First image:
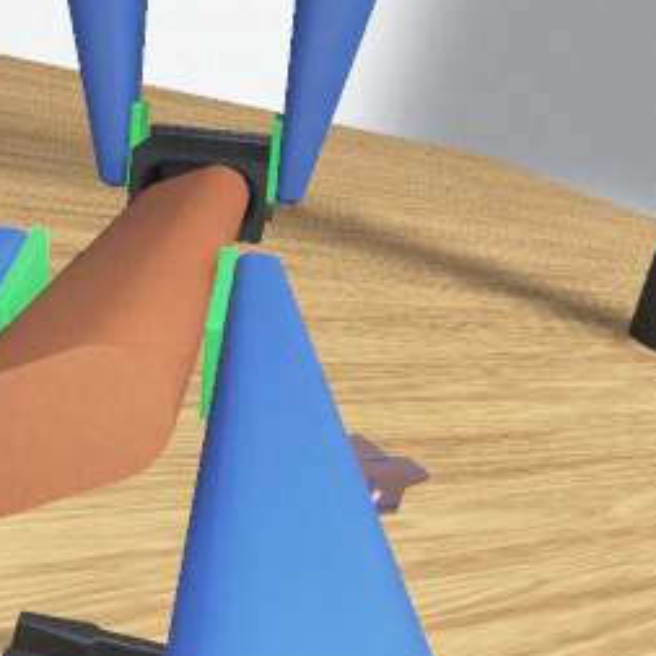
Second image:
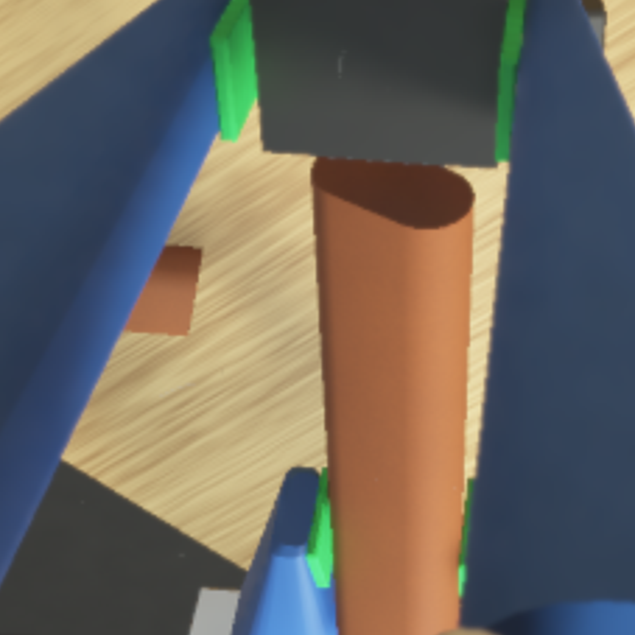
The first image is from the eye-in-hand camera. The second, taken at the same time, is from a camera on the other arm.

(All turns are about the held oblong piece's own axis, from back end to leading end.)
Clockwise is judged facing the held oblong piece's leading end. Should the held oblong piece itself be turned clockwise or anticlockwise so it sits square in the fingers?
Anticlockwise
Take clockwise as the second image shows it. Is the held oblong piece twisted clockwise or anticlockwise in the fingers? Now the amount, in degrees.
25° clockwise
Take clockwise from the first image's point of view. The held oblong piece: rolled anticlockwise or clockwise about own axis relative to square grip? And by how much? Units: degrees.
25° anticlockwise
